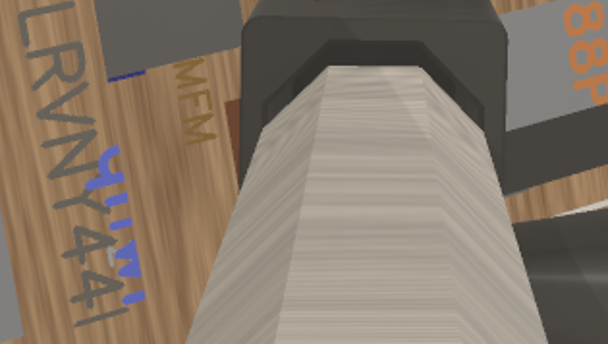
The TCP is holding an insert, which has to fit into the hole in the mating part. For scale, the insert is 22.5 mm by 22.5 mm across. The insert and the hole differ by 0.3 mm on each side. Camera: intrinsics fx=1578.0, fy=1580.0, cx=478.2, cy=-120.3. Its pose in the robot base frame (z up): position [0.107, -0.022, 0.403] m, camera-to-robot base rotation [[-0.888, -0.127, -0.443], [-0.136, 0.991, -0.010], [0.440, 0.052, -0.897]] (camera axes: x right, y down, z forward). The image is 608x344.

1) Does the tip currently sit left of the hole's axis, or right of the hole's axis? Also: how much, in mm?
0.0 mm
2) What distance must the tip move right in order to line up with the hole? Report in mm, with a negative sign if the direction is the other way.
0.0
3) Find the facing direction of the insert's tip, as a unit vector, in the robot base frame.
[-0.38, -0.05, -0.92]
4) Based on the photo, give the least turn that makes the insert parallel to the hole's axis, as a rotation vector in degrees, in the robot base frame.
[0, 0, 0]
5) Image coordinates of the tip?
(372, 175)
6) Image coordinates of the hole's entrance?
(372, 150)
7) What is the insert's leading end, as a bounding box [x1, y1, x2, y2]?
[261, 65, 482, 284]
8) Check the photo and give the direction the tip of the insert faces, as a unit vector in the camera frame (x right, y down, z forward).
[-0.06, -0.05, 1.00]
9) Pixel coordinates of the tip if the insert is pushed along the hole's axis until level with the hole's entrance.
(373, 150)
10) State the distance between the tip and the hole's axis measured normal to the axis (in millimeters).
0.0 mm
